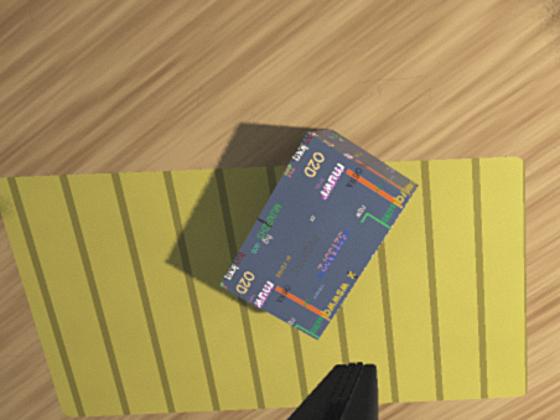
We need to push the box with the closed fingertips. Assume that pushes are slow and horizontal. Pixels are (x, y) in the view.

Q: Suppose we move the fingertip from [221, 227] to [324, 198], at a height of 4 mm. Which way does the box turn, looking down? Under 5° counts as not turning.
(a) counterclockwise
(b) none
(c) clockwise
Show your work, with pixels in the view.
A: In the view, it goes mostly right.
The center of mass is at [325, 232]. Projected to the push's height, it's at [334, 225].
The push's line passes above the center of mass.
Pushing right, above the center of mass, turns it clockwise.
Answer: c
